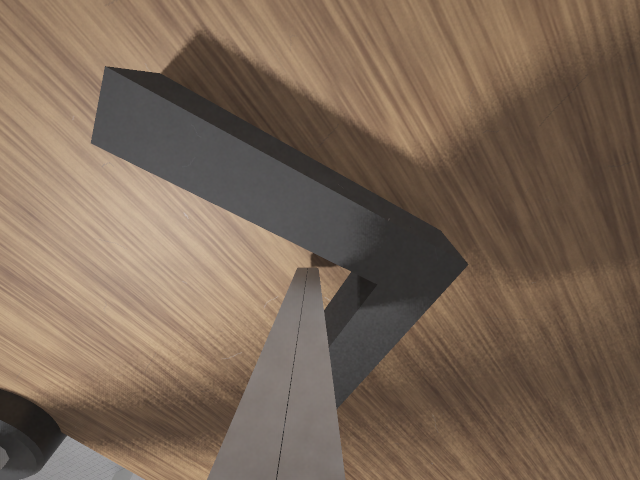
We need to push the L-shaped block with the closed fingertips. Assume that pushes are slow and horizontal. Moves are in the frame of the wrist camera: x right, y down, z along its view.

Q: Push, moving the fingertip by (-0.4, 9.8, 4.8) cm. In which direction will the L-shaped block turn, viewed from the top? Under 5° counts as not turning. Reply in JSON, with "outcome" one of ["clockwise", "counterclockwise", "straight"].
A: {"outcome": "counterclockwise"}

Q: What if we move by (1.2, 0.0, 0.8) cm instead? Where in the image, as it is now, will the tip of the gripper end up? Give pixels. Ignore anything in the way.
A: (330, 270)

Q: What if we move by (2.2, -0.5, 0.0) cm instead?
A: (349, 262)

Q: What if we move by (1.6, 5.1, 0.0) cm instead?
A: (338, 368)

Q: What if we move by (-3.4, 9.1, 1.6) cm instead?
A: (250, 426)

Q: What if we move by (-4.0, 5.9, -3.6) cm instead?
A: (206, 428)
